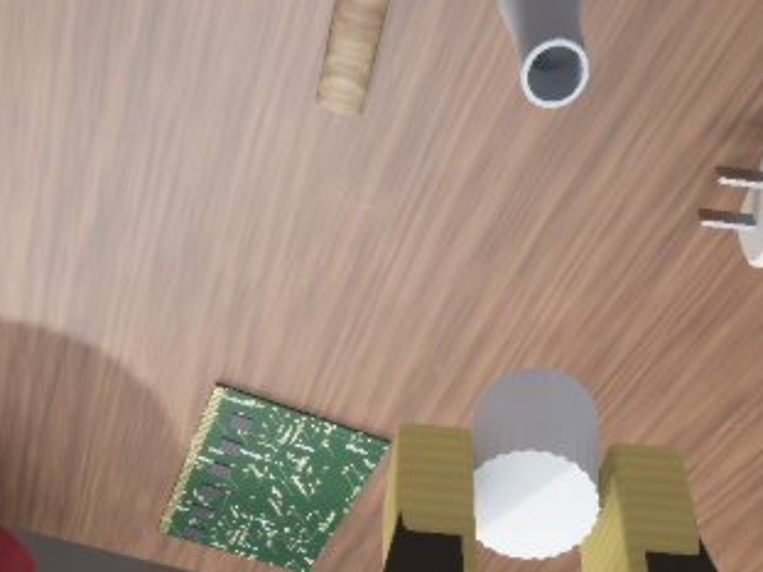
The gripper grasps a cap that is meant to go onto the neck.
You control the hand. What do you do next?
Swing the cap's tail end 5° to the right and 12° further from the camera, pivoting on its leading end. Shift the cap 11.0 mm to the right and 7.3 mm nearer to the camera. Then push it straight on.
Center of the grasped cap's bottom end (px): (534, 421)
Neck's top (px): (555, 74)
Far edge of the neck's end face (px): (559, 107)
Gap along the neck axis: 81.4 mm
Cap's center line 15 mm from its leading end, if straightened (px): (542, 501)
